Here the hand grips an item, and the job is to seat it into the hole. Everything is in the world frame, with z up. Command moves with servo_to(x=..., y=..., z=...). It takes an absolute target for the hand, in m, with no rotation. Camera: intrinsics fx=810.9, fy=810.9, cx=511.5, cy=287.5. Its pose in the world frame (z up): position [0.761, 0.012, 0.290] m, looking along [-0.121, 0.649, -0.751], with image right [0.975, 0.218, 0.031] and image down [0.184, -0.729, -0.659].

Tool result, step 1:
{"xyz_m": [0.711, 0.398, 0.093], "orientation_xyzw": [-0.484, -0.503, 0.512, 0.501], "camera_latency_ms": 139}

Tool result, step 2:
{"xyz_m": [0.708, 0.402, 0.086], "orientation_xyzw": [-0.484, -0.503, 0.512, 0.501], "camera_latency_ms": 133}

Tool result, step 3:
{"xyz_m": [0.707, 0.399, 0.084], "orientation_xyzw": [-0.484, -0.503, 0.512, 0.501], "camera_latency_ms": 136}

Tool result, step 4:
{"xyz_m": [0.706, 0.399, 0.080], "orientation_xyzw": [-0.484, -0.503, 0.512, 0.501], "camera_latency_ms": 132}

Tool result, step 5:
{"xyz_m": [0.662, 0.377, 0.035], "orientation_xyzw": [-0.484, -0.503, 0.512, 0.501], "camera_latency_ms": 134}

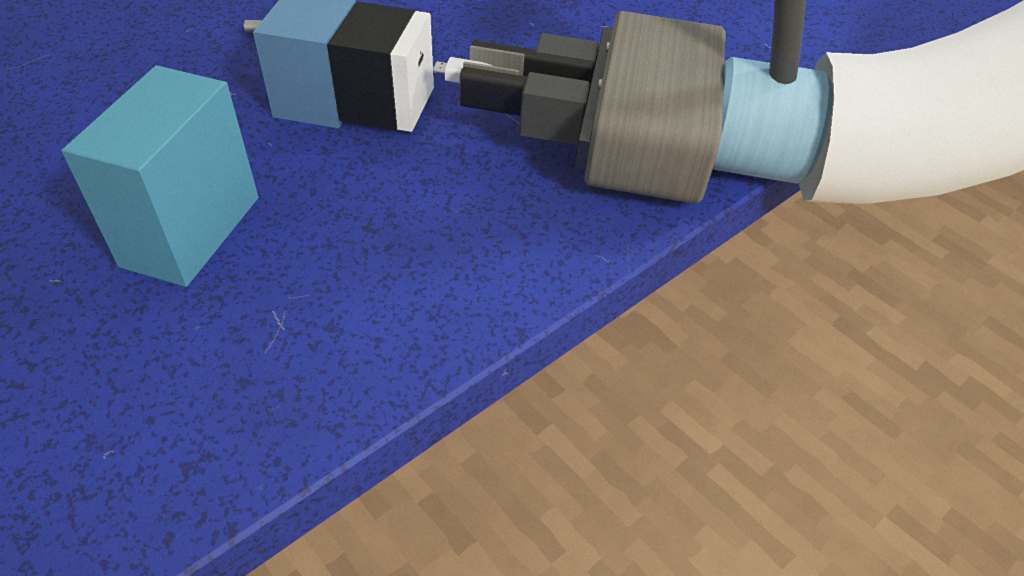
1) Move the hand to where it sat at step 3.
servo_to(x=0.707, y=0.399, z=0.084)
